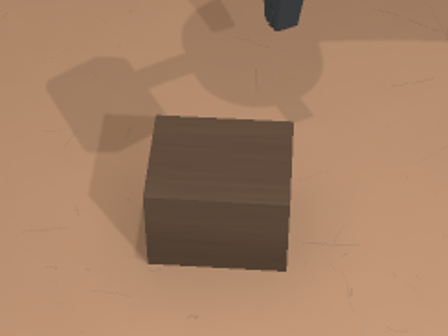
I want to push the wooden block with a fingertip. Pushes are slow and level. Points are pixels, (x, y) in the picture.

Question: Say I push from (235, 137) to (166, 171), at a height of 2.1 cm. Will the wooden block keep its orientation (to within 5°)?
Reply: No
